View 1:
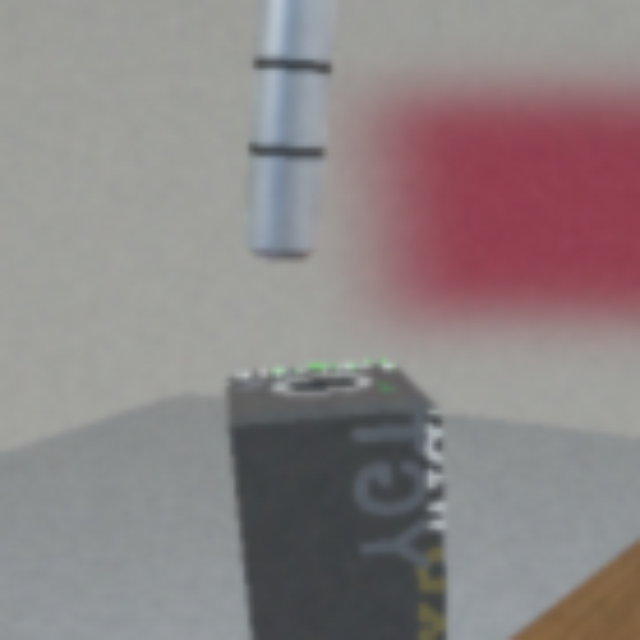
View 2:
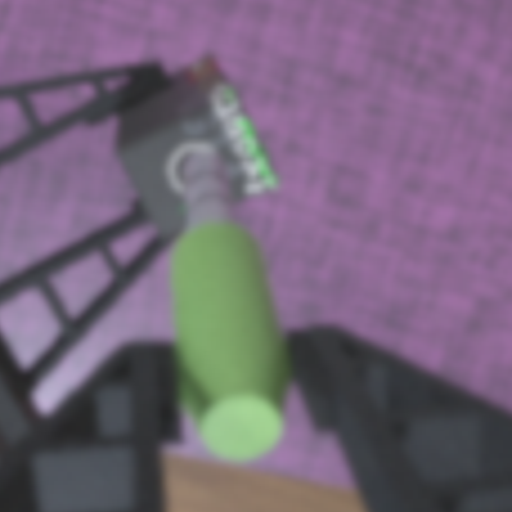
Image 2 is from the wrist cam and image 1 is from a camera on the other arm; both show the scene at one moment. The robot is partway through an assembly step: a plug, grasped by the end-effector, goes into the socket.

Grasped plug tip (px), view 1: (279, 256)
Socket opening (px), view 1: (321, 384)
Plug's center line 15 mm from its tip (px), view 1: (291, 89)
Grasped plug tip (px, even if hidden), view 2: (203, 167)
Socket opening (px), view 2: (196, 169)
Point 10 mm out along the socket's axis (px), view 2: (200, 185)
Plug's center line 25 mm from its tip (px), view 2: (215, 245)
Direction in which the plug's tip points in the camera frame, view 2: [-0.04, -0.60, 0.80]
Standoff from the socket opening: 12 mm
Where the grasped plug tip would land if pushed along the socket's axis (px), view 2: (198, 150)
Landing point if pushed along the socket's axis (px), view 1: (290, 383)
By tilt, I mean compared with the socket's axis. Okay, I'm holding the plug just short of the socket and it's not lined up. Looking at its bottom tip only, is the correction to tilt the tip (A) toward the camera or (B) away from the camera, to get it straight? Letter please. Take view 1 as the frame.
A
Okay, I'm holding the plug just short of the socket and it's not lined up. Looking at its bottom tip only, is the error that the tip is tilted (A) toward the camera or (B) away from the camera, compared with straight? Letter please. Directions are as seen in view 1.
B
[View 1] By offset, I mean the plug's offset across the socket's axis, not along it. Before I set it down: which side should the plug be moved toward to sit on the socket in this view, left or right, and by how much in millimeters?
Right, 3 millimeters
